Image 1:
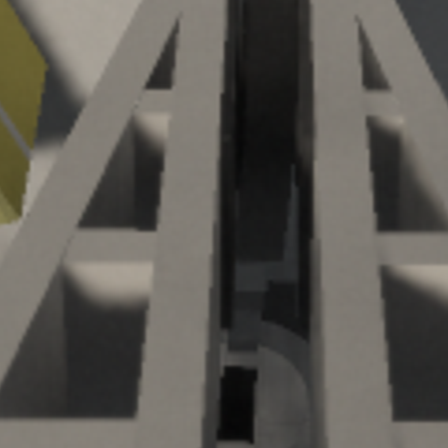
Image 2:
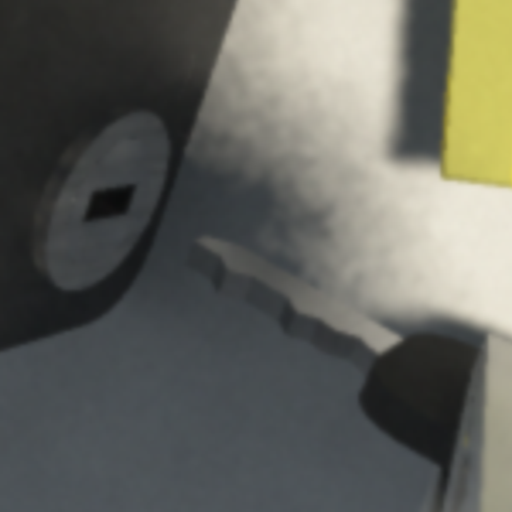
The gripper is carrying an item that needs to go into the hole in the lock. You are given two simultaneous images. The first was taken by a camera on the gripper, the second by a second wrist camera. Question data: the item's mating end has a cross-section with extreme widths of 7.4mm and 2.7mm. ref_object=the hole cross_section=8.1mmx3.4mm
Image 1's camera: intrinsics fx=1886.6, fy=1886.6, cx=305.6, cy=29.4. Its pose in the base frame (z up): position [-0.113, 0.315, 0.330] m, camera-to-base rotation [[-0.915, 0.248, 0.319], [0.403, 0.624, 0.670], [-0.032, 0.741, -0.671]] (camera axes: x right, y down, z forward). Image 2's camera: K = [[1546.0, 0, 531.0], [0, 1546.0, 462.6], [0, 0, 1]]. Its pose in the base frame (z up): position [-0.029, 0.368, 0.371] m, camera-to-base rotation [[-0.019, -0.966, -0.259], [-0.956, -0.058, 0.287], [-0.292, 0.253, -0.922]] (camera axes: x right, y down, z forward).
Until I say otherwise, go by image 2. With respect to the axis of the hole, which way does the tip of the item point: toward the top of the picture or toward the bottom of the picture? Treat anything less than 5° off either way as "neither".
neither
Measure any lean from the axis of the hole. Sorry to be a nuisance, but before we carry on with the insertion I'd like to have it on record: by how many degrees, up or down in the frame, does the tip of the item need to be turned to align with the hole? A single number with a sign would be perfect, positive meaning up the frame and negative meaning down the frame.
-2°
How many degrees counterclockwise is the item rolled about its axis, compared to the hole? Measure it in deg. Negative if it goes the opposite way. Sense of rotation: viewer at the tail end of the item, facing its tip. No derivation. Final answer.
2
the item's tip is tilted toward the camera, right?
yes
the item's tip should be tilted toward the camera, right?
no
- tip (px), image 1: (242, 342)
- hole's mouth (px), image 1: (237, 404)
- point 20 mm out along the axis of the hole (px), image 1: (238, 280)
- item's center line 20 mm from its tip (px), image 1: (255, 202)
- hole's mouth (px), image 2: (109, 202)
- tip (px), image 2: (195, 250)
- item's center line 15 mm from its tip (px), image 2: (327, 327)
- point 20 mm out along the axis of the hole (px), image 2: (285, 297)
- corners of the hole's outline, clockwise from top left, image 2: (91, 190), (137, 183), (126, 213), (81, 222)
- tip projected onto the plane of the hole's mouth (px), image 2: (112, 205)
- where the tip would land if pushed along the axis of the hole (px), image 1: (241, 398)
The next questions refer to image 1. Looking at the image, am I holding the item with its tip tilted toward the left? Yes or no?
Yes
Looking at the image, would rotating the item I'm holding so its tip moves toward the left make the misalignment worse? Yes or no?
Yes
